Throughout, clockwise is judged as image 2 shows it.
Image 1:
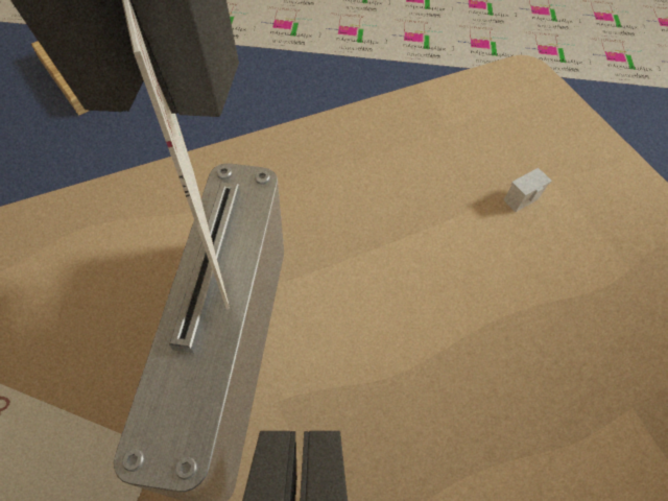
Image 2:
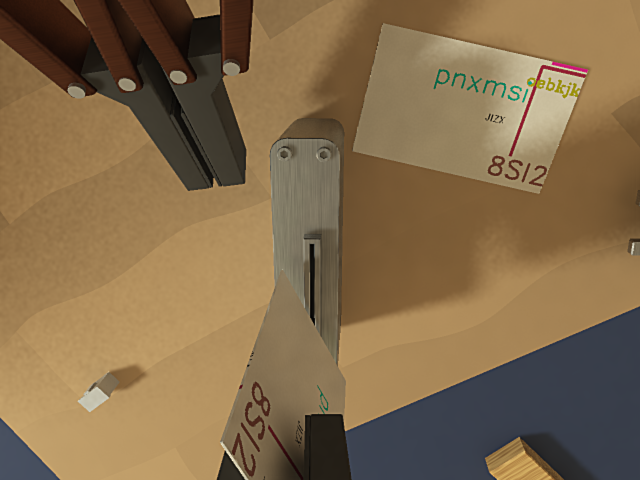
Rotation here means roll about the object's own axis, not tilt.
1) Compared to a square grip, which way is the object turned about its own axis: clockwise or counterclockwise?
counterclockwise
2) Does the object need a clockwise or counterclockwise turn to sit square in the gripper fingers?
clockwise
